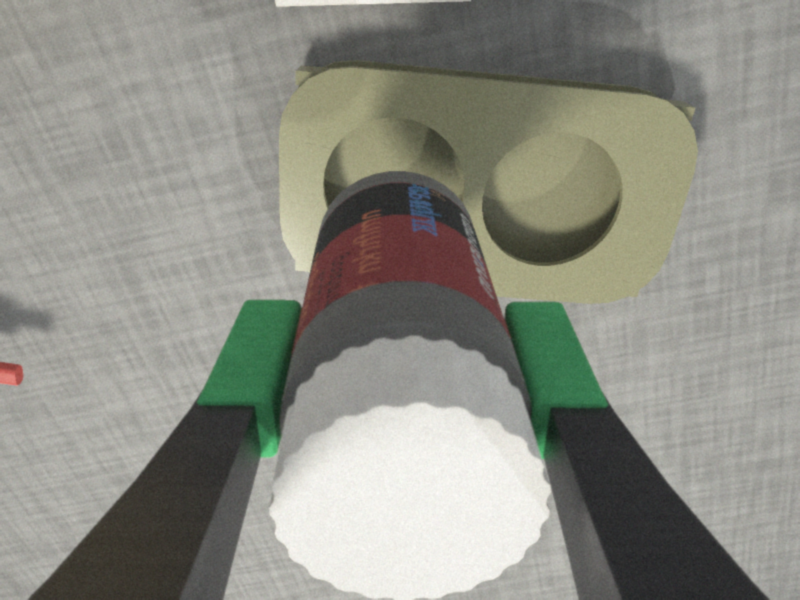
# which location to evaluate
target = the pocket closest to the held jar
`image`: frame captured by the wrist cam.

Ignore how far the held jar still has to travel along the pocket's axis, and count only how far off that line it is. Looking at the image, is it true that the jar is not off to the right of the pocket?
No
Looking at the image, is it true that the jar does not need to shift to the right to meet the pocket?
Yes
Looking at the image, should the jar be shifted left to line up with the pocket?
Yes
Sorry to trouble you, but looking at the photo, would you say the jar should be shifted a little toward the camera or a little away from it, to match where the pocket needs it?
toward
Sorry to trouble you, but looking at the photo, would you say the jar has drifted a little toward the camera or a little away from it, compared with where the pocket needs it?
away
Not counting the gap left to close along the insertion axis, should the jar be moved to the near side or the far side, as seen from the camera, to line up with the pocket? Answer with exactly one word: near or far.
near
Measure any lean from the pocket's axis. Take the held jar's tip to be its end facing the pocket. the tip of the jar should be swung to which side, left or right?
right
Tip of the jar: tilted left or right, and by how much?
Left by 2°
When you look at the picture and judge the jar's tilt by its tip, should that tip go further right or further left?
The tip should go further right.
